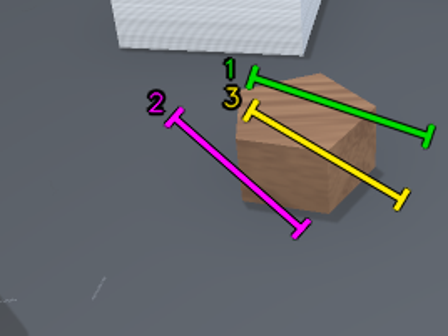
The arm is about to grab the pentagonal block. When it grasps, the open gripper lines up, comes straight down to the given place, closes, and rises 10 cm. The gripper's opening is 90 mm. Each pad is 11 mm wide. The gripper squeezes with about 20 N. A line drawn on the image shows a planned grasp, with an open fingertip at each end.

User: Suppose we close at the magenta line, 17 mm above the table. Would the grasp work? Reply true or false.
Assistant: false
